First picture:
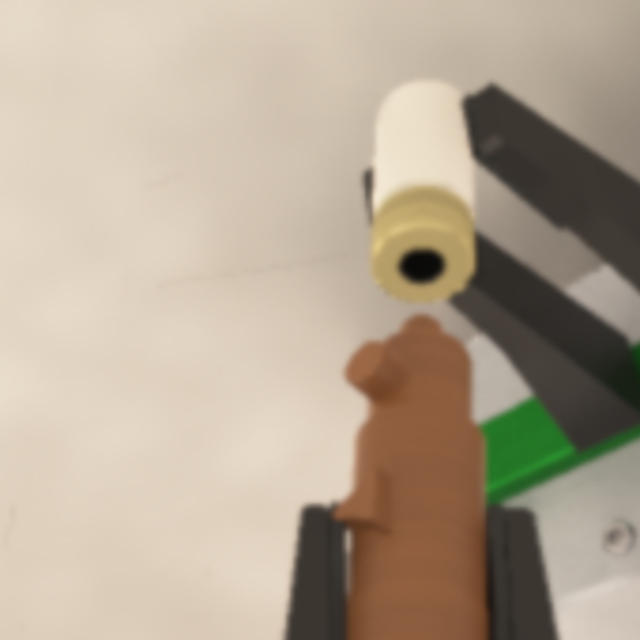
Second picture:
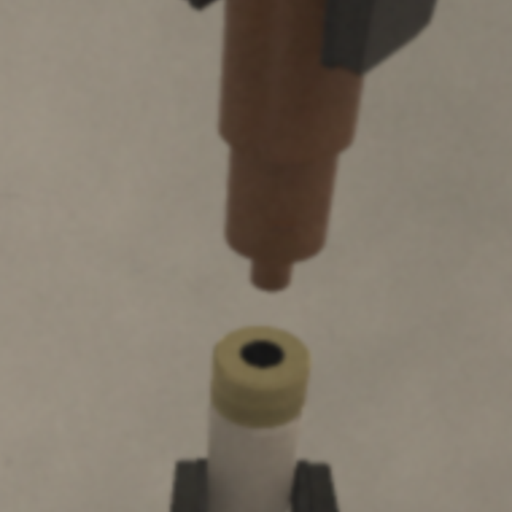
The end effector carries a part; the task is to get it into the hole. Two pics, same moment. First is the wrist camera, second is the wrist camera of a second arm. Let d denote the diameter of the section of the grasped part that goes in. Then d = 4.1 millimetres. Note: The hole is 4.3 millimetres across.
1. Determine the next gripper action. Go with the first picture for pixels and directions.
It's lined up and straight, so slide it straight in.
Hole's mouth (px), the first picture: (422, 266)
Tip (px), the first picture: (421, 329)
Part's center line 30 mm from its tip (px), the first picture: (416, 591)
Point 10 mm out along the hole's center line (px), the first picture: (420, 338)
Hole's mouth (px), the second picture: (262, 353)
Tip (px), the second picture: (270, 280)
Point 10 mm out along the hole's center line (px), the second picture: (271, 269)
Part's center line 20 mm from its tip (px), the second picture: (293, 60)
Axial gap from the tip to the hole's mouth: 0.88 cm
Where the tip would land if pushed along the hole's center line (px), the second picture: (262, 354)
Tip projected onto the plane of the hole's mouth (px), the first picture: (422, 266)
